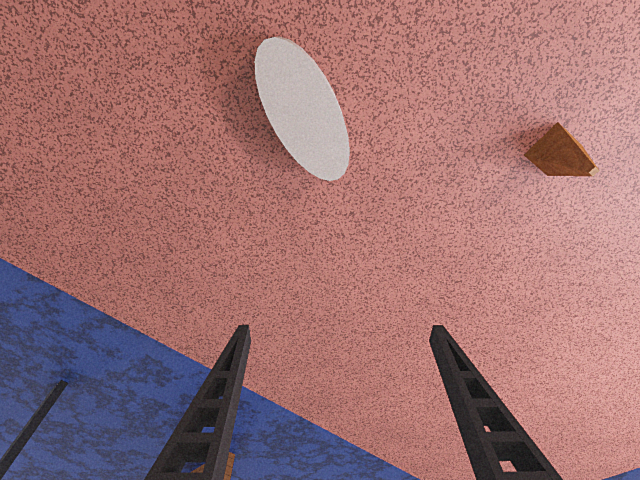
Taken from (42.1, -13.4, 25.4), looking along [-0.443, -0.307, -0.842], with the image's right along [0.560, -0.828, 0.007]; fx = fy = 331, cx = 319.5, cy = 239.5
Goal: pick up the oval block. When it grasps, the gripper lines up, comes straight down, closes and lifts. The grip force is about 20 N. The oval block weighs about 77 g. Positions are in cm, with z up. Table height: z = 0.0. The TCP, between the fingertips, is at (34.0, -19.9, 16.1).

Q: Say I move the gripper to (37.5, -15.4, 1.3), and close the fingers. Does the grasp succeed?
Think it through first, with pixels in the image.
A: Open fingertips: (251, 112) and (357, 112)
Their height above the table: 1.3 cm
Way in: clear.
The fingers overlap it by 1.1 cm from their tips.
Width at the pads: 5.3 cm
Once gripped, the pads press on it about 15° from head-on.
Weight: about 77 g
Center of mass: (305, 113), 0.1 cm horizontally from the middle of where it's gripped
The pads can hold that.
Answer: Yes
